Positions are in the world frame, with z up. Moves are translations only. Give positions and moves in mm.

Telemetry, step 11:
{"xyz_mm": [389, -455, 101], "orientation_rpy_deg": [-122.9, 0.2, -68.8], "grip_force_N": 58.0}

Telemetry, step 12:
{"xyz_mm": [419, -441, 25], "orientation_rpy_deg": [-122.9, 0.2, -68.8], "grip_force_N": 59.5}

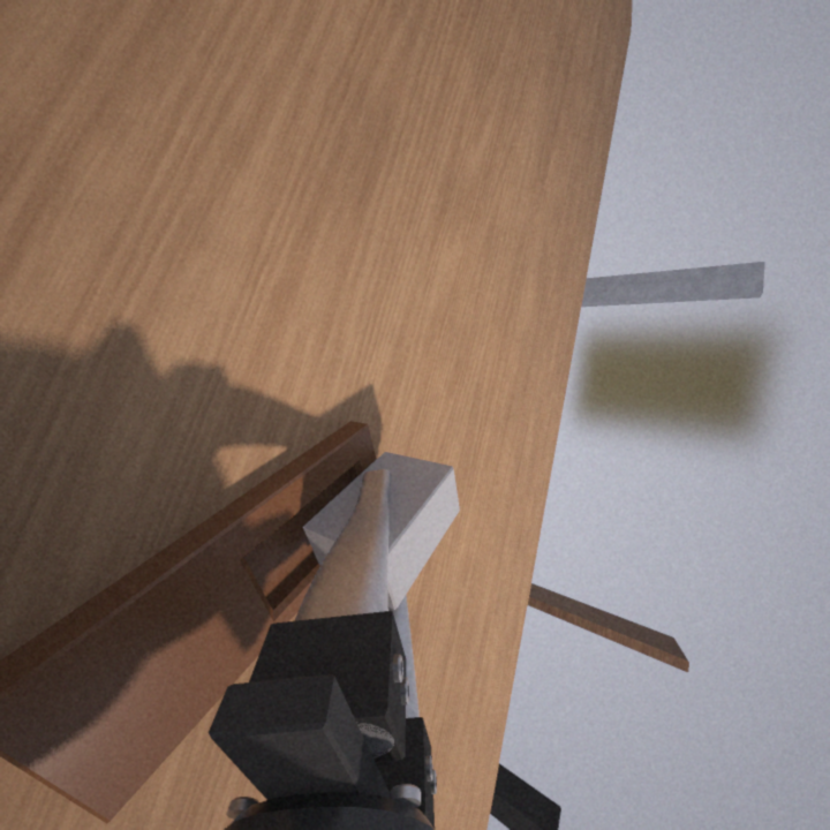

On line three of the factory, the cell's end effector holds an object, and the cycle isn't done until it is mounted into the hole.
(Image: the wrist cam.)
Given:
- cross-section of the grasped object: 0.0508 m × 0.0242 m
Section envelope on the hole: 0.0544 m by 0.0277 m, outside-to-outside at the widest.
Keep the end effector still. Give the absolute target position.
[419, -441, 25]
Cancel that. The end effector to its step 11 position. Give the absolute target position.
[389, -455, 101]
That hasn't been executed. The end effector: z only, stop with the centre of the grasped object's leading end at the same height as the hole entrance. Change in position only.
[0, 0, -2]
